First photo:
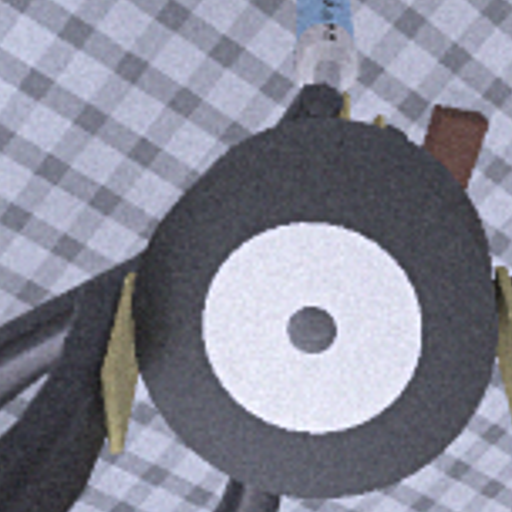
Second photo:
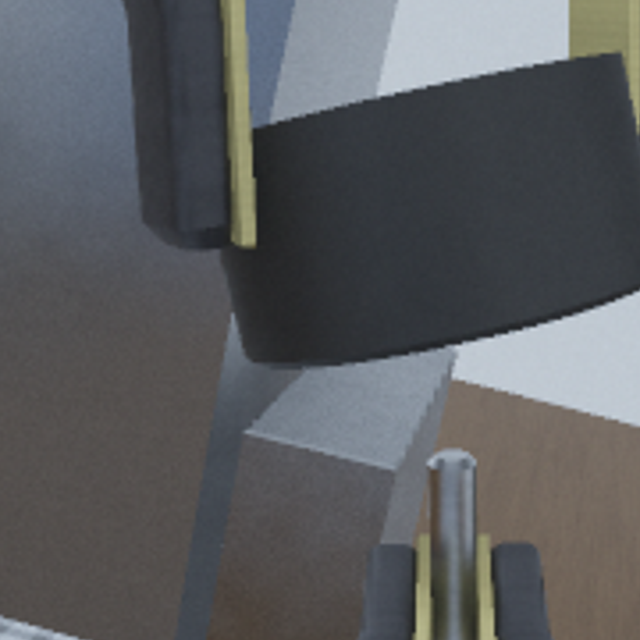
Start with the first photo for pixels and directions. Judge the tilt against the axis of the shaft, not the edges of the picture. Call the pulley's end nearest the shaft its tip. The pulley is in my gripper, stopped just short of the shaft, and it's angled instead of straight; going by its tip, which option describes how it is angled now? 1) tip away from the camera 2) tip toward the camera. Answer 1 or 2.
1

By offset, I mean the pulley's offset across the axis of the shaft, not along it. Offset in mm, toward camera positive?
-2.3 mm

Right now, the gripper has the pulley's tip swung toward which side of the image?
Right

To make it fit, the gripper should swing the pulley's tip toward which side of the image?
Left

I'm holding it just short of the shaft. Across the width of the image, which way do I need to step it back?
To the right.

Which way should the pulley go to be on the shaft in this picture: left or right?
right
